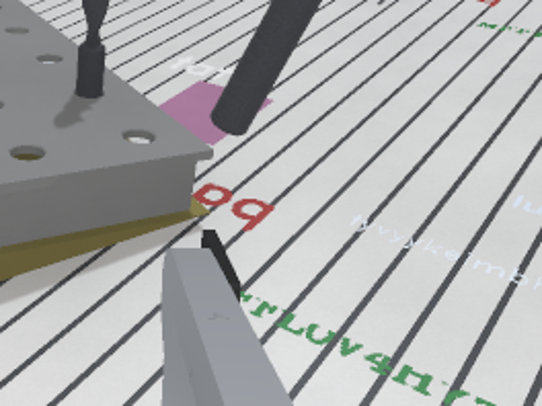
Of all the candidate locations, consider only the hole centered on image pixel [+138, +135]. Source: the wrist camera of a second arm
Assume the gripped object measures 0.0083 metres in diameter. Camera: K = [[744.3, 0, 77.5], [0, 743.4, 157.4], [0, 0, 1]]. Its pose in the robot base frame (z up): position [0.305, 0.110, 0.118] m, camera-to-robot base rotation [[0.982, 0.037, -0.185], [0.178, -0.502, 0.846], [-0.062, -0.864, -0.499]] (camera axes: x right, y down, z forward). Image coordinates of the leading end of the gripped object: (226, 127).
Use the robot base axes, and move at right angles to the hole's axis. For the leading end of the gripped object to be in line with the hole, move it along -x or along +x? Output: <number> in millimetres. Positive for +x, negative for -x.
-20.4
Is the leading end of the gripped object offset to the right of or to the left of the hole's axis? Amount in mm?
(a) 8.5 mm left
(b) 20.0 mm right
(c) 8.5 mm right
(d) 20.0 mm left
b
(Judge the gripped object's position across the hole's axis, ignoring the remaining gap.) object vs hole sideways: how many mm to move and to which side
20.0 mm, left
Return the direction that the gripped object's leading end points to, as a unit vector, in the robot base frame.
[-0.43, -0.12, -0.90]
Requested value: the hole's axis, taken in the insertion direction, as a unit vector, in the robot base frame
[-0.11, -0.07, -0.99]
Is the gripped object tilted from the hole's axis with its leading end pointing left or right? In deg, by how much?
19 degrees left
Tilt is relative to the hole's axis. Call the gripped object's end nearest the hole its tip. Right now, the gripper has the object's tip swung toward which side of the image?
Left
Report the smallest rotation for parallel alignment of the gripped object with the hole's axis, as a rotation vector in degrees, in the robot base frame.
[3, -19, 1]
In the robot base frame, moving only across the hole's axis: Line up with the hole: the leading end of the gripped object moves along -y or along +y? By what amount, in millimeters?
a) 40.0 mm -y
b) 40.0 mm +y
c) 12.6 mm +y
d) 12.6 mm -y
b
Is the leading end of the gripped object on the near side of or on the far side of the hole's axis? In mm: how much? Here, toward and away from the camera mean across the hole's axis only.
40.3 mm to the near side
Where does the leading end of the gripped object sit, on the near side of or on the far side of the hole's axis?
near side
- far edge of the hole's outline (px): (140, 128)
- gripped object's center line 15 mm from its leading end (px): (261, 64)
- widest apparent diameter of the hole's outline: 33 px
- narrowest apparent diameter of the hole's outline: 14 px
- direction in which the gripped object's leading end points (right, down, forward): [-0.38, 0.82, 0.43]
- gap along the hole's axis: 23.0 mm
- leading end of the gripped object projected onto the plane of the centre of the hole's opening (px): (211, 221)
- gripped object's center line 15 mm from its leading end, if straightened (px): (237, 58)
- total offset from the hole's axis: 45.0 mm
